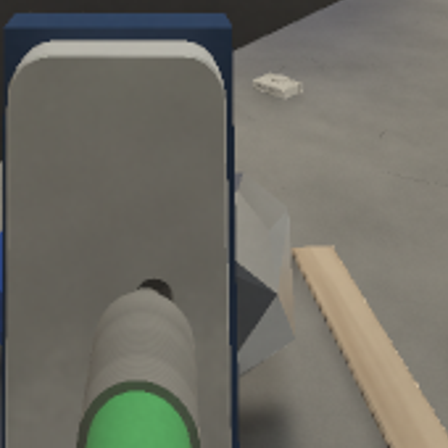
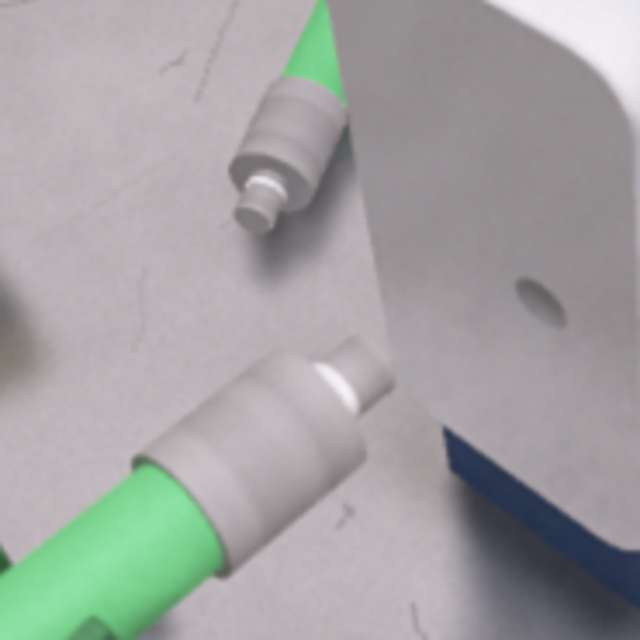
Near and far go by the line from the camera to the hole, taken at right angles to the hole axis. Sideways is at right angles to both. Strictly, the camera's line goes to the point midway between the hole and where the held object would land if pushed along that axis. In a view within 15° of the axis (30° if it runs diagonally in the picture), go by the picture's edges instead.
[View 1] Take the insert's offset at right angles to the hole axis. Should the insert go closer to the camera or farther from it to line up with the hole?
Farther
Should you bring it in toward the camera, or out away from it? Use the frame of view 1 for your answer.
Out away from it
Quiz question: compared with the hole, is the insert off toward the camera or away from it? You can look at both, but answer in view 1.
Toward it
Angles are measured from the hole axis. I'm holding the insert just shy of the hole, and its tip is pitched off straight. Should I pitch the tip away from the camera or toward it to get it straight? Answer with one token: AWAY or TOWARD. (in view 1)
TOWARD
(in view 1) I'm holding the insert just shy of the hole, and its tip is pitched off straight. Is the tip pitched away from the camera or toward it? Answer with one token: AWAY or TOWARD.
AWAY
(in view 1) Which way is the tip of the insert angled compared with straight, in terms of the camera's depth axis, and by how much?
Away from the camera, 5°
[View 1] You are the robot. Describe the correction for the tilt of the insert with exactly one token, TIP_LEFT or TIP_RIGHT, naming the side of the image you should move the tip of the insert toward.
TIP_LEFT
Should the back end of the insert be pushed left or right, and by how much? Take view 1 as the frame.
Right, 2°
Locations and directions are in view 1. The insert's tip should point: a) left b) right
a
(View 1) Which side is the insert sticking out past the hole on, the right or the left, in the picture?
left
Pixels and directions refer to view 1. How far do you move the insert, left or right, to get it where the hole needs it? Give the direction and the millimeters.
1.2 mm right
